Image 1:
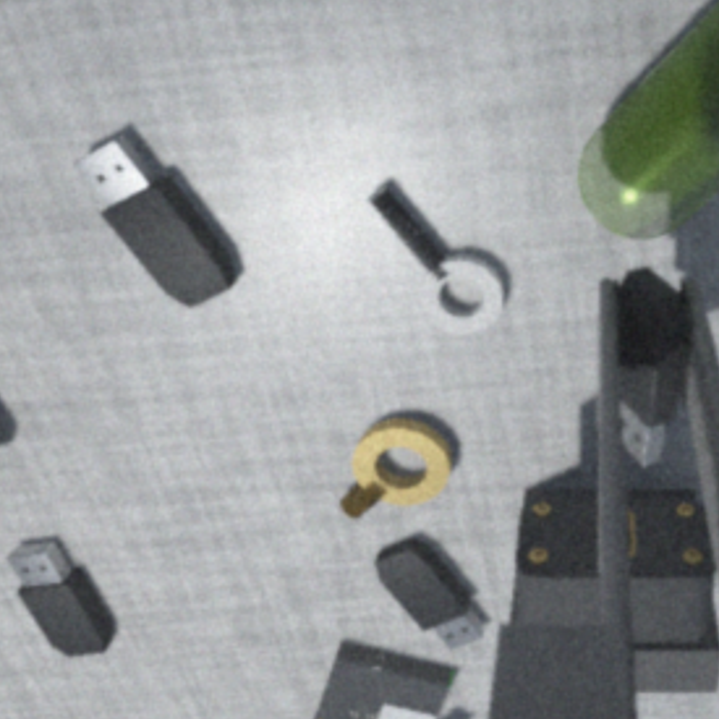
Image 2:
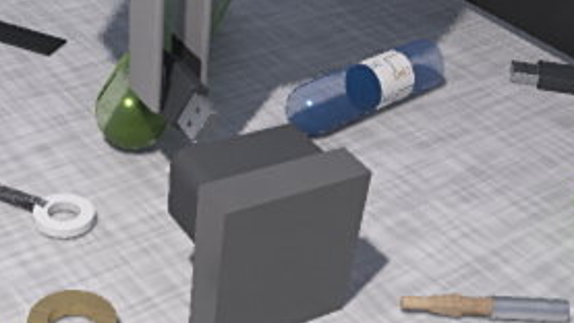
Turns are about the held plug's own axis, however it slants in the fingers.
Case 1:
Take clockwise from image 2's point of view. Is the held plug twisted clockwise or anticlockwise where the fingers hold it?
clockwise
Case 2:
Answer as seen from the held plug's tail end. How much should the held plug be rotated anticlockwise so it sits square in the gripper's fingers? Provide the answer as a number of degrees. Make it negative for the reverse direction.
-29
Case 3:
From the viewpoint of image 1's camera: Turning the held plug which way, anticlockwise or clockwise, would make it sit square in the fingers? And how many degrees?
29 degrees clockwise
